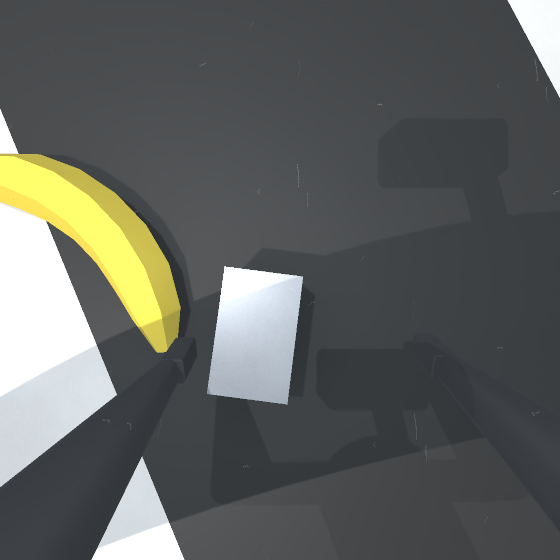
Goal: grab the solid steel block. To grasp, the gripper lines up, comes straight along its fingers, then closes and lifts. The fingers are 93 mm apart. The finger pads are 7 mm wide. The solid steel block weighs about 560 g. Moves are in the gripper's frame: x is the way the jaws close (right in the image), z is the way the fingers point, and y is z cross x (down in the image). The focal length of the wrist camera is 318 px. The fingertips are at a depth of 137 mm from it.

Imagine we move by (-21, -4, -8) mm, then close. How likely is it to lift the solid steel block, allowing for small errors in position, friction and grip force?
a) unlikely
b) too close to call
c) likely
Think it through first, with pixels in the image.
Open fingertips: (138, 348) and (368, 344)
Their height above the table: 45 mm
Way in: clear.
Between the pads: nothing. They close 6 mm short of it.
Answer: a

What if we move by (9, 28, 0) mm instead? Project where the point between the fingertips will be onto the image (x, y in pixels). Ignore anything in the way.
(323, 400)

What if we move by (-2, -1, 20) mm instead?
(297, 325)

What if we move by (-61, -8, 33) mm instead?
(184, 303)
